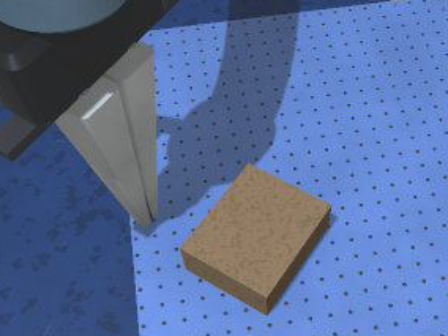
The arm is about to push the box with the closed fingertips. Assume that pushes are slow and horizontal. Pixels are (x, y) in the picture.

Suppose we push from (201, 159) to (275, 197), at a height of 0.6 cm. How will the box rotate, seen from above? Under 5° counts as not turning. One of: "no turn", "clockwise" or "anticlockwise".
clockwise
